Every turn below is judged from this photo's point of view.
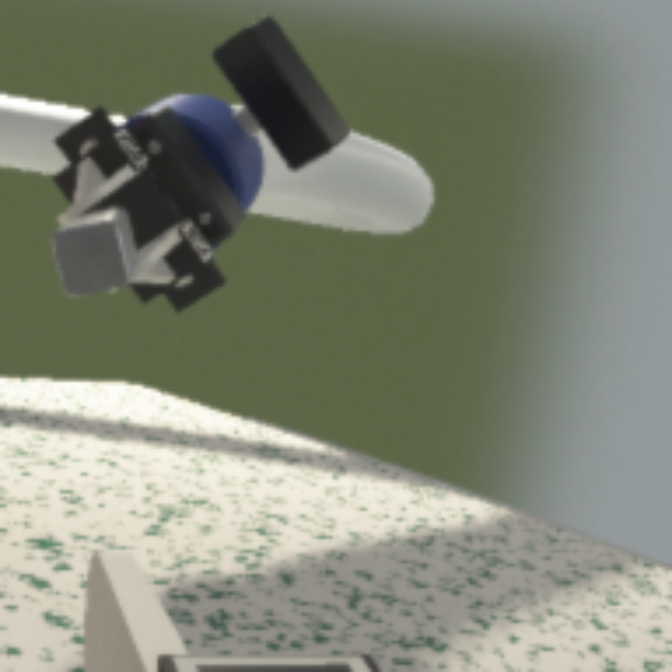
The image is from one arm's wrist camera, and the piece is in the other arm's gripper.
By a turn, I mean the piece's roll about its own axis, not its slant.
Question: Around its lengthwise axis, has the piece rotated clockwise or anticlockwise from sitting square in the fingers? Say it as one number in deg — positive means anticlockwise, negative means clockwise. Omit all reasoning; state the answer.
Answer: -23

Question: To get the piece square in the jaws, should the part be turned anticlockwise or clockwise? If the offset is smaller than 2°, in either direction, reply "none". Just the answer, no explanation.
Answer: Anticlockwise
